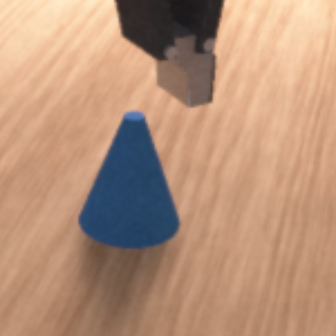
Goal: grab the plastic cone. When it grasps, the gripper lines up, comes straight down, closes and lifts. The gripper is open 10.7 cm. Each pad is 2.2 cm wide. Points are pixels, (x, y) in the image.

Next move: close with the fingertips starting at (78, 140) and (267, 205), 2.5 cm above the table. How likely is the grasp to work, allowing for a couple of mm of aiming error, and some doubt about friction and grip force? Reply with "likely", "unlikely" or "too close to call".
too close to call
